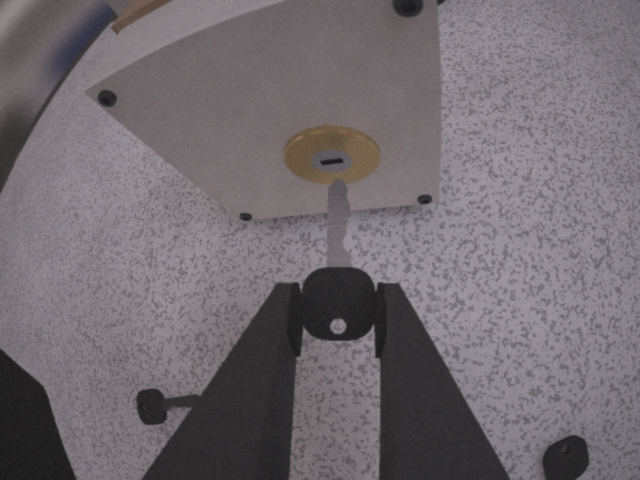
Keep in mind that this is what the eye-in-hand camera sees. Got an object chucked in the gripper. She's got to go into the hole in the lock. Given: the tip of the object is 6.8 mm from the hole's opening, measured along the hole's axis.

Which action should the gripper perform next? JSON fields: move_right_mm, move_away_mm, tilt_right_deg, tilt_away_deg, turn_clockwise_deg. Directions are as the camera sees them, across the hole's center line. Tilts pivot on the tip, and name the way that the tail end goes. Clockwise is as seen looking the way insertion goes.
{"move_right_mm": -2.3, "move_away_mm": 0.4, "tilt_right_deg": -1, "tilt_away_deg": -2, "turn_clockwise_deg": -12}
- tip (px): [339, 180]
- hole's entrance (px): [331, 161]
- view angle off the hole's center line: 56°
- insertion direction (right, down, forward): [0.03, -0.94, 0.34]
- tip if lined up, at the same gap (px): [331, 181]
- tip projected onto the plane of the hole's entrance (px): [339, 161]
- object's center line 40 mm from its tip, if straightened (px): [336, 323]
